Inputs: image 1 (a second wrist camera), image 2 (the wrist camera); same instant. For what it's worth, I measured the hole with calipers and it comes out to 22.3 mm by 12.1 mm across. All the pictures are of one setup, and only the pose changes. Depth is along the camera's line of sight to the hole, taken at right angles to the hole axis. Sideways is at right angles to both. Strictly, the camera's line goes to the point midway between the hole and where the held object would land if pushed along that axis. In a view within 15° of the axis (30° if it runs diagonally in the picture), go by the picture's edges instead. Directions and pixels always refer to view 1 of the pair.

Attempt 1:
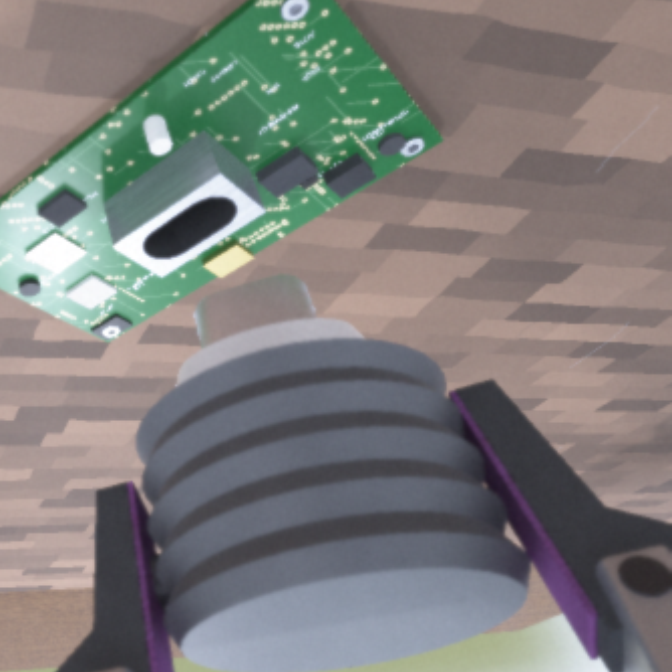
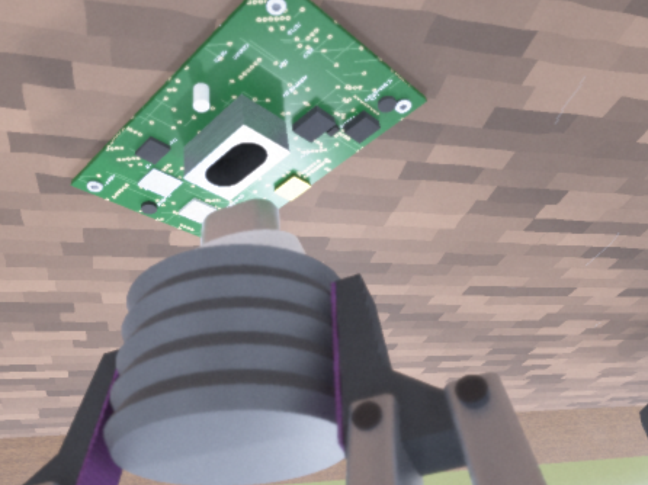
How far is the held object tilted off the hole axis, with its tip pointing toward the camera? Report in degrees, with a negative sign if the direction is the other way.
-4.7
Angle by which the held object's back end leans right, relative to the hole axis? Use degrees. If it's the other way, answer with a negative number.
-2.1
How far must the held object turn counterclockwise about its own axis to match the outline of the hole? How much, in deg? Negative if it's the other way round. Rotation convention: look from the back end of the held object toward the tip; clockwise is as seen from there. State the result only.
+22.9

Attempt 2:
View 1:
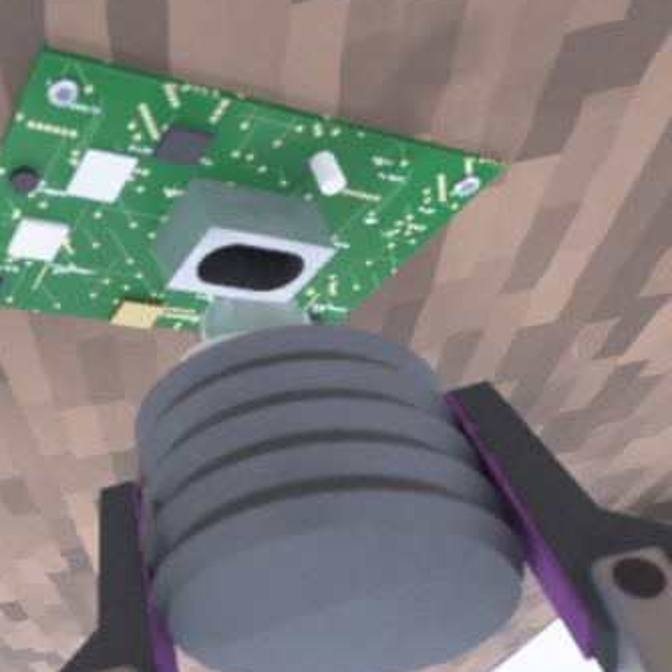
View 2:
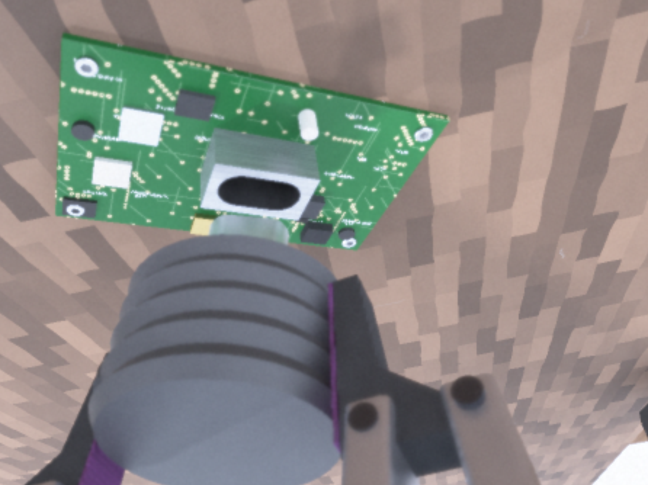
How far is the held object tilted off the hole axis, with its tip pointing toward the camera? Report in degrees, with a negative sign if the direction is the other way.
-13.4
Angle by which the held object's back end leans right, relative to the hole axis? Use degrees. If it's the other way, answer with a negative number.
-2.0
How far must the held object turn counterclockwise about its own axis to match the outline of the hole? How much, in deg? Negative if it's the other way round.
-13.5
